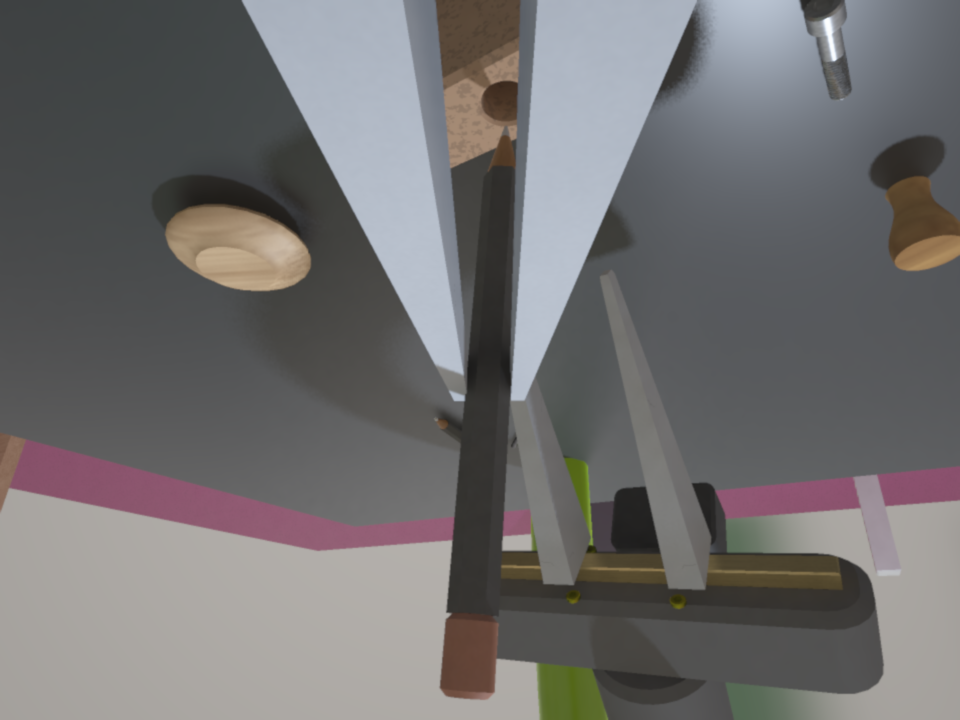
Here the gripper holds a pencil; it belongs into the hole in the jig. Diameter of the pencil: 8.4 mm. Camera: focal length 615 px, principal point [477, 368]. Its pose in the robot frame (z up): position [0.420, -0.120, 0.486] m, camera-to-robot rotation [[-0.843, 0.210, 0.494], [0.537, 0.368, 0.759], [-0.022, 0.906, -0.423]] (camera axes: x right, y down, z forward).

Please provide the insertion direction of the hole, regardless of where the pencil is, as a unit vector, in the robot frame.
[0.00, 0.00, -1.00]
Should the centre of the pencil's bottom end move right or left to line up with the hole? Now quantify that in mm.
0 mm
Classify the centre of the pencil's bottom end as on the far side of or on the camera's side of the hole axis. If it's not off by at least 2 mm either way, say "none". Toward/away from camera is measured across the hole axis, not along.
none
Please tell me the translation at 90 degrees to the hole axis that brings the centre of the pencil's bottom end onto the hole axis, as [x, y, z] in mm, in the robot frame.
[-0.2, -0.5, 0.0]
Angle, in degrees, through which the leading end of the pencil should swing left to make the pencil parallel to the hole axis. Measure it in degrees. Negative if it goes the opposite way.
3
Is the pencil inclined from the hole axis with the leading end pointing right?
Yes
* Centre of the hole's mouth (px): [506, 104]
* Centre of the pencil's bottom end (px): [506, 127]
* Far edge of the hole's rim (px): [506, 123]
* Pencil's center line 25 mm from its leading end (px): [500, 213]
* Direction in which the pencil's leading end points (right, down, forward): [0.07, -0.90, 0.42]
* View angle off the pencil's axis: 44°
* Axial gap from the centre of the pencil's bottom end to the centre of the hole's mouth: 7 mm
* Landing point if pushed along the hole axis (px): [506, 106]
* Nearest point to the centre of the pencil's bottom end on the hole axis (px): [506, 125]
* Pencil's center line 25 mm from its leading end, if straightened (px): [505, 214]
